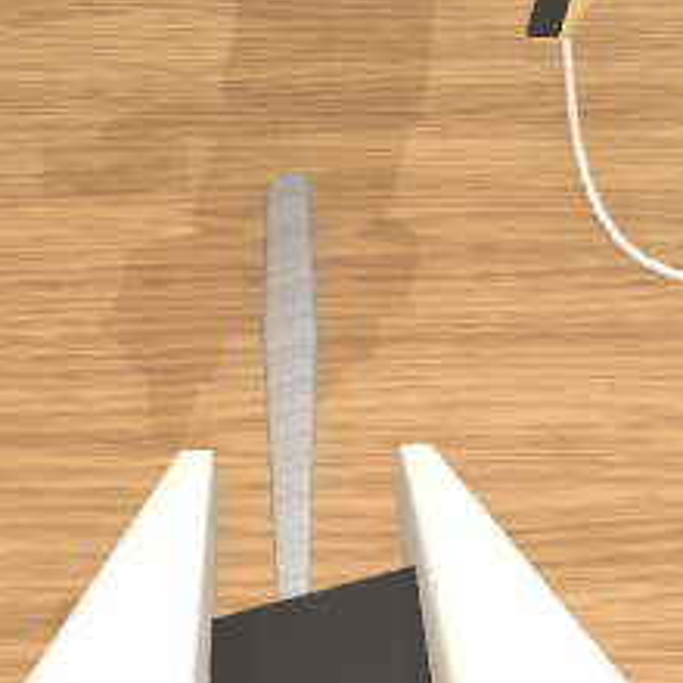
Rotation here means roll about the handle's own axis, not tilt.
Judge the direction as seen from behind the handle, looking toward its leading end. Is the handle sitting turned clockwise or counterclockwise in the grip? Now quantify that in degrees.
20° counterclockwise
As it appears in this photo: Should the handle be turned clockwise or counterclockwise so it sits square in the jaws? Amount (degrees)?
20° clockwise
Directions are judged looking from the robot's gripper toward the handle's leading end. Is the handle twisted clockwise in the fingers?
no
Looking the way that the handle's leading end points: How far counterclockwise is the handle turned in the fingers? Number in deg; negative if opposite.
20
